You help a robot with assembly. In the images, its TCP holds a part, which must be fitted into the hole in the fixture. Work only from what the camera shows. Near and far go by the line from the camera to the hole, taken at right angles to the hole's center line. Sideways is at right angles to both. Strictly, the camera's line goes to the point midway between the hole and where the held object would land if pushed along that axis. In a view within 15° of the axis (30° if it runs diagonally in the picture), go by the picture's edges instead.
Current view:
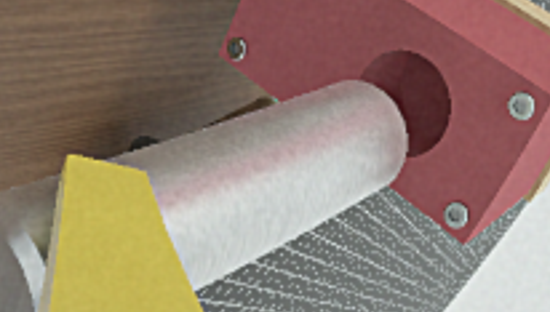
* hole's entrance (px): [401, 104]
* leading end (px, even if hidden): [361, 134]
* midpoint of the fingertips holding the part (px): [71, 246]
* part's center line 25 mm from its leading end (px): [298, 163]
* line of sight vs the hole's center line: 28°
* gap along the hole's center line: 15 mm
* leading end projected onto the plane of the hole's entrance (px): [391, 123]
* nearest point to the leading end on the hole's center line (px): [372, 114]
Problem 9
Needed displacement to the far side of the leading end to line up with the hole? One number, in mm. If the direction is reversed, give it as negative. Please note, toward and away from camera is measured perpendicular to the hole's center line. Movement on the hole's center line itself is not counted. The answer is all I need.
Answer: -4
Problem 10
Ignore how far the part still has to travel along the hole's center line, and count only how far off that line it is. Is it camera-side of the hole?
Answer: No.
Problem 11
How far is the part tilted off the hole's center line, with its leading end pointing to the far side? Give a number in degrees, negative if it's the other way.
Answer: -2
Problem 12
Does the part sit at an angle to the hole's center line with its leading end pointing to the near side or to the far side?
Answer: near side
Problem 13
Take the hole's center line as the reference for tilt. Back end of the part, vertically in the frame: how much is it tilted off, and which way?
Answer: 3°, down
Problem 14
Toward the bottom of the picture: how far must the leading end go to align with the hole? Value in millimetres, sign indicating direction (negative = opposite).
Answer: -3
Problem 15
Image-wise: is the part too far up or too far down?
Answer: Too far down
